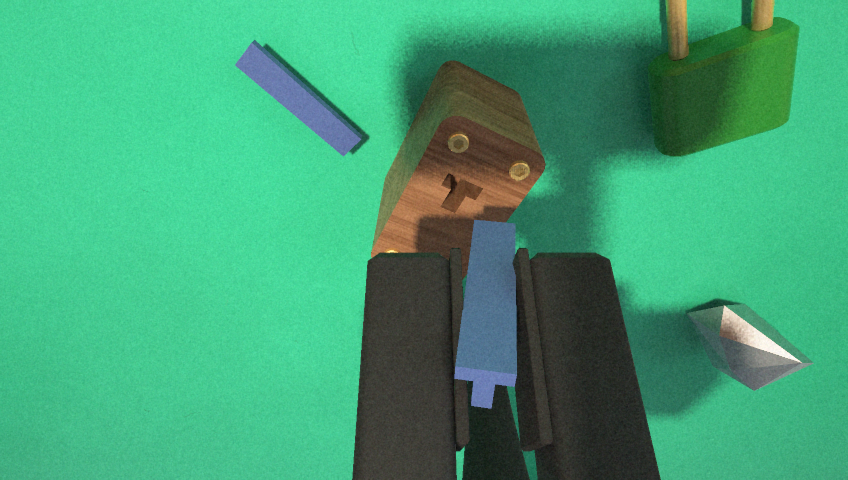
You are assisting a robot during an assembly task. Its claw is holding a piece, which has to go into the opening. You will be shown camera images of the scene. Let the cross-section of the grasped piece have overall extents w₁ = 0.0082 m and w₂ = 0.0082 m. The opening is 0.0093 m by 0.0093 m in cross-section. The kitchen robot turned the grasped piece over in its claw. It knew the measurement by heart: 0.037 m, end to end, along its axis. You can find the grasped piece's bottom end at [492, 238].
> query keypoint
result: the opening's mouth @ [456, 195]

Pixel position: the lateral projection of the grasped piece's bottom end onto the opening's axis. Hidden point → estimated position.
[459, 243]
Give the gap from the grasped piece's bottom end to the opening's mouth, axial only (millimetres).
18.0 mm
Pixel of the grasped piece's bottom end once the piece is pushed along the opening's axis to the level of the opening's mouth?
[485, 190]
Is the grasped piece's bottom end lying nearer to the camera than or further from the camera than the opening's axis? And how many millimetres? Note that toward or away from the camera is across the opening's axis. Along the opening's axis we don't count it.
Nearer, 0.5 mm
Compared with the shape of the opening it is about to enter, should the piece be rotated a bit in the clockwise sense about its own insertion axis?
Yes
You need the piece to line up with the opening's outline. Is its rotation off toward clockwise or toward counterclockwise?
It's off toward counterclockwise.
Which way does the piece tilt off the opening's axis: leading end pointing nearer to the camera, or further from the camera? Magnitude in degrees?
Further, 5°
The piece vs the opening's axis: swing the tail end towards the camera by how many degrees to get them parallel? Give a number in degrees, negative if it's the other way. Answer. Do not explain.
-5
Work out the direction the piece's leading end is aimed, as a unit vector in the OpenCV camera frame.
[0.16, -0.57, 0.81]
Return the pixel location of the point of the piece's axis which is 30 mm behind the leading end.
[485, 350]
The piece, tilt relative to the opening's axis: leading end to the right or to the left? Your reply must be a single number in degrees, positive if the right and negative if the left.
7
